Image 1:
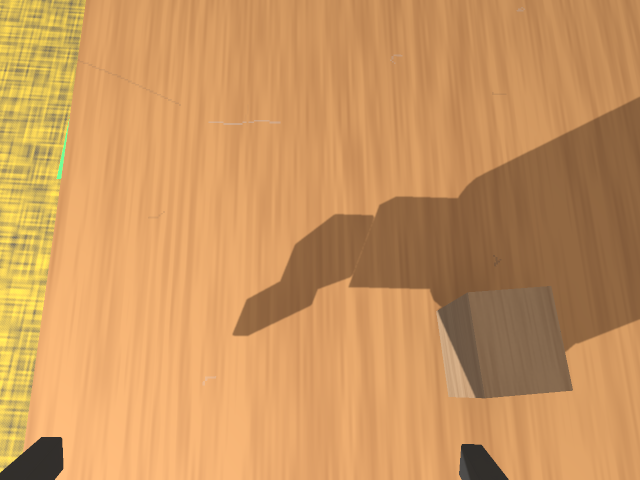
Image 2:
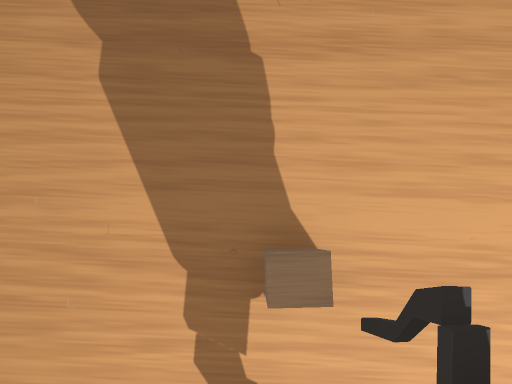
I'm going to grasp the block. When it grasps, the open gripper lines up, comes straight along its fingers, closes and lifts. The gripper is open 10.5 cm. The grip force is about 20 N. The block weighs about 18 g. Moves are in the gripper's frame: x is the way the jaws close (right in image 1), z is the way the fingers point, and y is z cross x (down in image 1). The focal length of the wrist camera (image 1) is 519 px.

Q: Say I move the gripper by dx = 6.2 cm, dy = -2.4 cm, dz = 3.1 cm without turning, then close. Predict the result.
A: It's held firmly, and lifts cleanly.

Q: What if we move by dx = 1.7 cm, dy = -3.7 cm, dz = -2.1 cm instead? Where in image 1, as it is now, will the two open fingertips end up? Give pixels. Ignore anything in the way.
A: (91, 349) and (580, 359)
